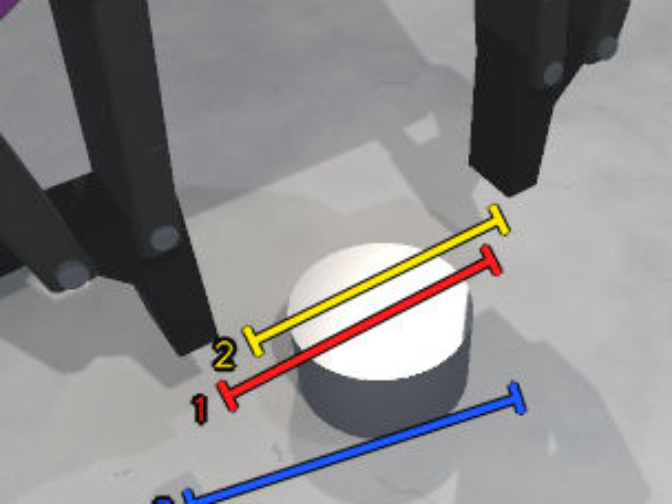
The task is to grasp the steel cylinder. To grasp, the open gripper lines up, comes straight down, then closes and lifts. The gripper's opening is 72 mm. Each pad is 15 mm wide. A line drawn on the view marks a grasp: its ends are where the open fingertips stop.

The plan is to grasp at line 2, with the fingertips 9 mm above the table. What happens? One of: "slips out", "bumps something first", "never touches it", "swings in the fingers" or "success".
slips out
